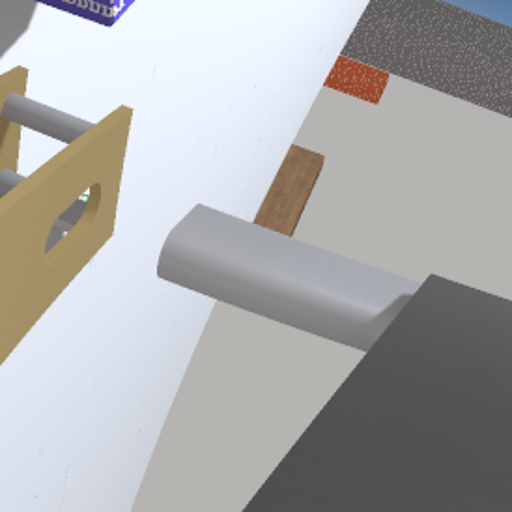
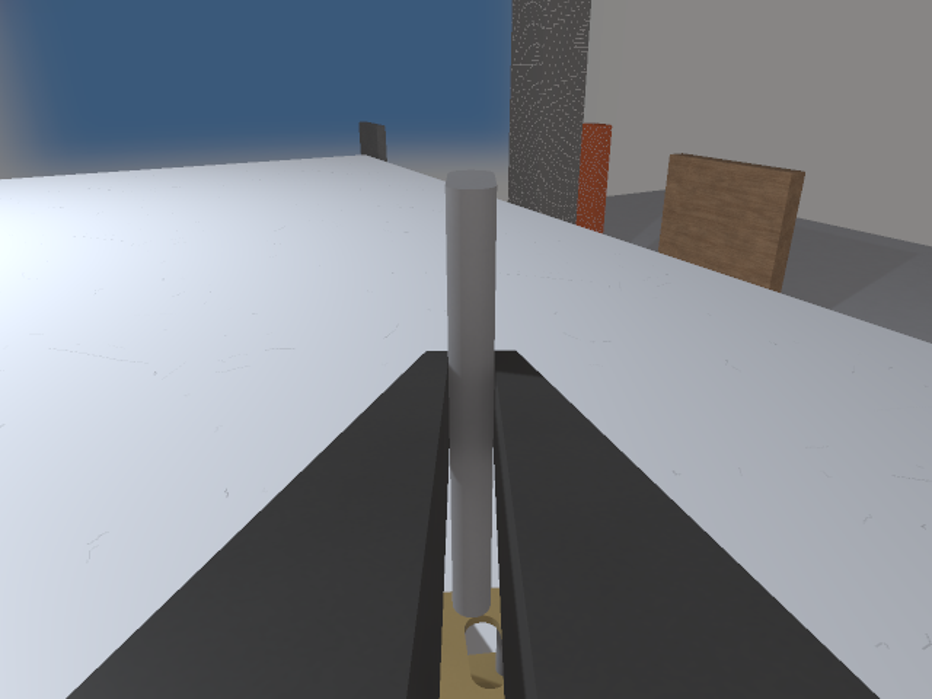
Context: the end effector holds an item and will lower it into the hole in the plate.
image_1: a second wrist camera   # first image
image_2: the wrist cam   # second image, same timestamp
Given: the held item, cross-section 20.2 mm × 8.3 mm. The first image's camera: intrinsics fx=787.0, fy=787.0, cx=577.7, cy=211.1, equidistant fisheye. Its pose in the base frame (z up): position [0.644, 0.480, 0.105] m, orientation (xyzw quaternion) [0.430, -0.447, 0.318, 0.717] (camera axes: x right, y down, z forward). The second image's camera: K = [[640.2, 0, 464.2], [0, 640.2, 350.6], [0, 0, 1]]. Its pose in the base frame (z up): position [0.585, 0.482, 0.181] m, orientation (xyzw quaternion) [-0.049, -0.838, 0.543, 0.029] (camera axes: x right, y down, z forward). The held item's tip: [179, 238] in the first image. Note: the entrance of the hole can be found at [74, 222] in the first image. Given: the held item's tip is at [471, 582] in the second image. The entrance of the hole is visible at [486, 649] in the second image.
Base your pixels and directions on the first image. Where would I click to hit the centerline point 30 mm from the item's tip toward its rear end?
[348, 300]
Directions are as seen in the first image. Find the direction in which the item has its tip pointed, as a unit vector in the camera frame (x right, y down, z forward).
[-0.92, -0.33, -0.23]
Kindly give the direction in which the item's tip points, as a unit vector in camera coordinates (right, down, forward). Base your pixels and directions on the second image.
[0.01, 0.91, 0.41]
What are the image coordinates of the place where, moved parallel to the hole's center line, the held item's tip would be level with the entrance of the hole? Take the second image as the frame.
[471, 643]
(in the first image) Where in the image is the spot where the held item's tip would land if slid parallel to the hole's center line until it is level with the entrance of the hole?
[82, 200]
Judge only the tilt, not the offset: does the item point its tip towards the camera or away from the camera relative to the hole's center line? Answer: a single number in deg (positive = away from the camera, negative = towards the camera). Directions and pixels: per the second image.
0.0
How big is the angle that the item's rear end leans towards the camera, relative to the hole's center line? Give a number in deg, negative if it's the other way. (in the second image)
0.0
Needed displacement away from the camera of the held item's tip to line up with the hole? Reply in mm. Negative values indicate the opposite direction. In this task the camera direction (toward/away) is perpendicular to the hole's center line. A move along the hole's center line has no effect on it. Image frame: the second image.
-1.9
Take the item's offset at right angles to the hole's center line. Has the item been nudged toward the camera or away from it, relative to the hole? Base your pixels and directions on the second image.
Away from it
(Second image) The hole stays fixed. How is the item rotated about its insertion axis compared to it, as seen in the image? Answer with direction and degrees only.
clockwise 7.0 degrees
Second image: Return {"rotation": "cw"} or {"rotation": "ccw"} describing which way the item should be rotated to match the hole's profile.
{"rotation": "ccw"}
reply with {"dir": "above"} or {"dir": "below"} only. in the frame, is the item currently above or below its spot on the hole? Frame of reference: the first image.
{"dir": "above"}
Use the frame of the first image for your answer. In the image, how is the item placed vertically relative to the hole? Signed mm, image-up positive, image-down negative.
+3.9 mm
